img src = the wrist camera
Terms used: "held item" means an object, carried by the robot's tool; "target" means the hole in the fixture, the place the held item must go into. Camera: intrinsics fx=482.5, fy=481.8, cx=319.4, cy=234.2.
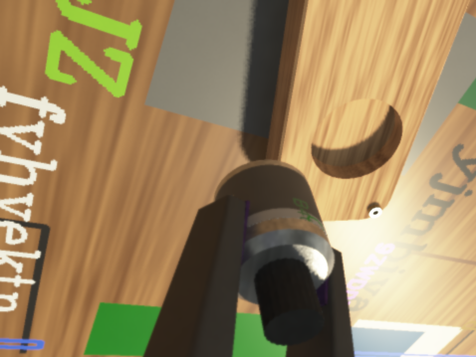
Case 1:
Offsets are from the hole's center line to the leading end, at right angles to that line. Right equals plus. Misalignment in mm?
-28.6 mm

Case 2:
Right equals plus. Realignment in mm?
28.6 mm

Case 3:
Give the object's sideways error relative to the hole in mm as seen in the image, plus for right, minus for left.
-28.6 mm

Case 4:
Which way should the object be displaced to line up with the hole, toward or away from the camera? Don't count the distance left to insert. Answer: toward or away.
away

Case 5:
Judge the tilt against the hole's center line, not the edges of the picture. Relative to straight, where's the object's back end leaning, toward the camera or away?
It's leaning toward the camera.

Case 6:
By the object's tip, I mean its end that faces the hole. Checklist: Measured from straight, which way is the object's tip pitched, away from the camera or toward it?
The tip is pitched 2.0° away from the camera.

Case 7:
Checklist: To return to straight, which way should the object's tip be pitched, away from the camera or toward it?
The tip should be pitched 2.0° toward the camera.
